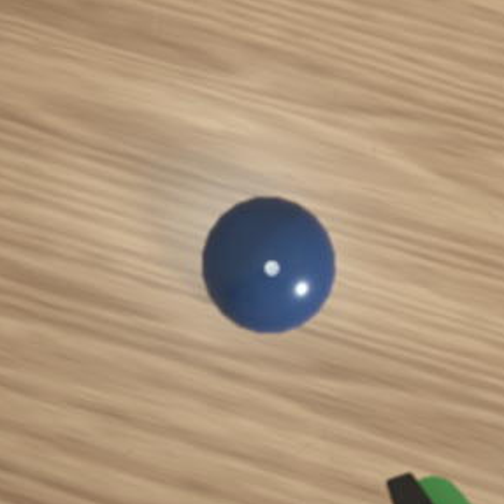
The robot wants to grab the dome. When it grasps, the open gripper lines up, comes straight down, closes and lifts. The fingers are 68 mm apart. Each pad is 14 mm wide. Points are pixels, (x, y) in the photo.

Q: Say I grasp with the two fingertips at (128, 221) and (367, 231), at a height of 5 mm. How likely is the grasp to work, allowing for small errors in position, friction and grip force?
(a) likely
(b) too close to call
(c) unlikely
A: b
